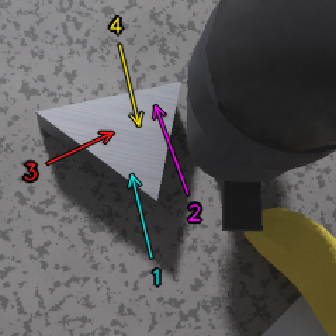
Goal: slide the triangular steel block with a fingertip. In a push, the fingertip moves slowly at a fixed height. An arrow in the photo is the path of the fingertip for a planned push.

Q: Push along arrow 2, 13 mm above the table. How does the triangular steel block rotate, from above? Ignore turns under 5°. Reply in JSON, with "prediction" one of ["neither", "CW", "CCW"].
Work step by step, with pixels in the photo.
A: The push goes from (188, 194) to (155, 106).
In the photo, it goes mostly up.
The center of mass is at (122, 137).
The push's line passes right of the center of mass.
Pushing up, right of the center of mass, turns it counterclockwise.
Answer: {"prediction": "CCW"}
